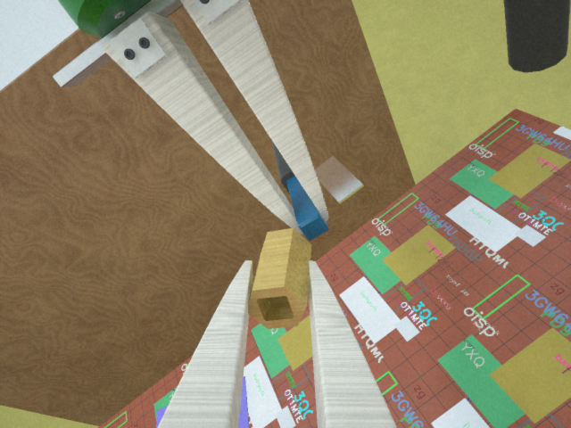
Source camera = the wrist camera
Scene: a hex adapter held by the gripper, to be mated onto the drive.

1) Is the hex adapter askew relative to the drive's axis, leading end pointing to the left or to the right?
Right

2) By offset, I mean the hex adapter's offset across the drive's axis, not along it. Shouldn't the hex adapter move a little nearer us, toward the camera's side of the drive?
Yes

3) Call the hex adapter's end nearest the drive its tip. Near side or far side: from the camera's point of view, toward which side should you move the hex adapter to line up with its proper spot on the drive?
Near side

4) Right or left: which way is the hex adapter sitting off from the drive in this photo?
left

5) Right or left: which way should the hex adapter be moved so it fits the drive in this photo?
right

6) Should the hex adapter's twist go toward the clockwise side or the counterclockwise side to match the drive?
counterclockwise

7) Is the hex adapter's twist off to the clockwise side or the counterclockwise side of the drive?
clockwise

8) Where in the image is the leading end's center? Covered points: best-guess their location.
(286, 248)

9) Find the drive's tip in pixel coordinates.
(314, 229)

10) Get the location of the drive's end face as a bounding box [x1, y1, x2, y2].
[300, 216, 327, 240]

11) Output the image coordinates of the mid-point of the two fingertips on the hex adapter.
(280, 268)

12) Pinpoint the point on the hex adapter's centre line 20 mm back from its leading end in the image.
(281, 274)

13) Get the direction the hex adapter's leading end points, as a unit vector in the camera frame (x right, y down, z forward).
[0.11, -0.53, 0.84]

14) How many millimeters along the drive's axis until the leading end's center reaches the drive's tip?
8.3 mm

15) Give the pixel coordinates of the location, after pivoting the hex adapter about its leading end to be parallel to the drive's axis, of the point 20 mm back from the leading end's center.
(290, 273)

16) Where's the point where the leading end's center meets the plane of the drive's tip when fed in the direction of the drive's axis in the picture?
(284, 238)
